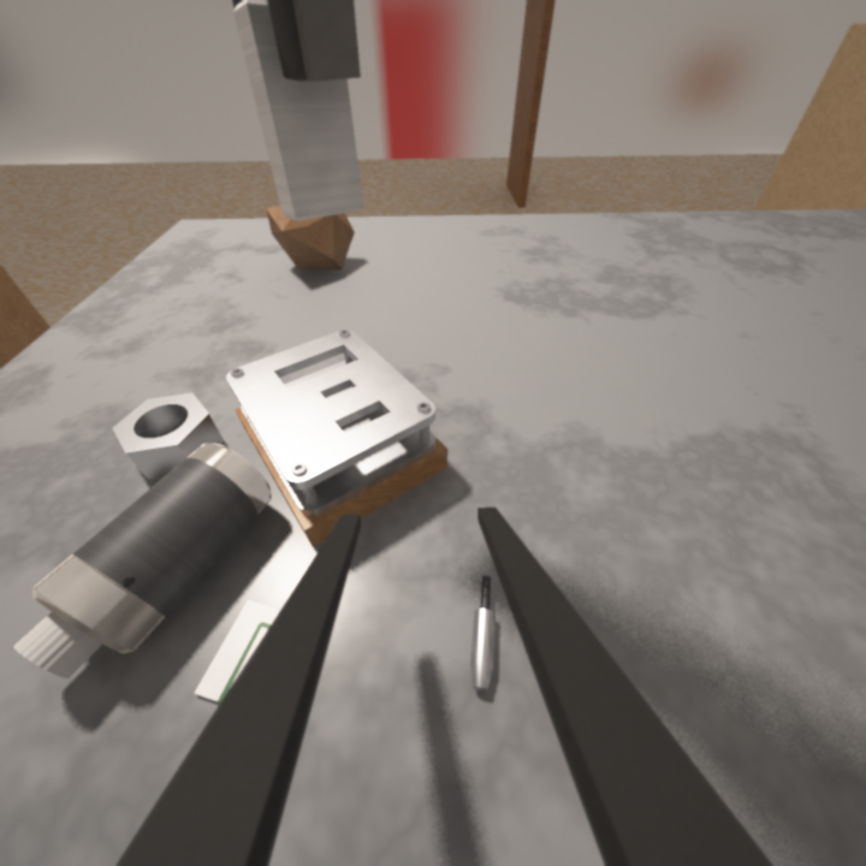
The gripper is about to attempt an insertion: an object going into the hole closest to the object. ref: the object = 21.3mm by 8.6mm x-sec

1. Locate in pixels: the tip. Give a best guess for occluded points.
[324, 213]
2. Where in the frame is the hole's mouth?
[362, 416]
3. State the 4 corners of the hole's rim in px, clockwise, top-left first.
[334, 421], [379, 400], [390, 412], [344, 434]
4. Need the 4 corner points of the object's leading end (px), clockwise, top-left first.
[287, 217], [348, 207], [360, 210], [297, 220]
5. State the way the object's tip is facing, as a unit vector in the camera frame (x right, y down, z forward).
[0.04, 0.79, 0.62]
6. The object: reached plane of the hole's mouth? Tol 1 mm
No
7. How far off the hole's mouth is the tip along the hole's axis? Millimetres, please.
80 mm
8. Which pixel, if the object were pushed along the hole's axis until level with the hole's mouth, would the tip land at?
[362, 414]
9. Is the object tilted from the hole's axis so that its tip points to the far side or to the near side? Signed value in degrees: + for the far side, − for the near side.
-8
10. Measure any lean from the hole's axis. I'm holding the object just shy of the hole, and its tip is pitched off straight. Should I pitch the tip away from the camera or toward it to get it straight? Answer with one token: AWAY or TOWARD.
AWAY
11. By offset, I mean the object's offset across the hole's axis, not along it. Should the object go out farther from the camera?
No
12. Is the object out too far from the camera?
Yes
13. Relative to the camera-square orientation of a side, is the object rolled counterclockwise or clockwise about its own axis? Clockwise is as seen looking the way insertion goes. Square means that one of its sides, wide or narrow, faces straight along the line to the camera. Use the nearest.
Counterclockwise
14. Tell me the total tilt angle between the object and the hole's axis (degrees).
8
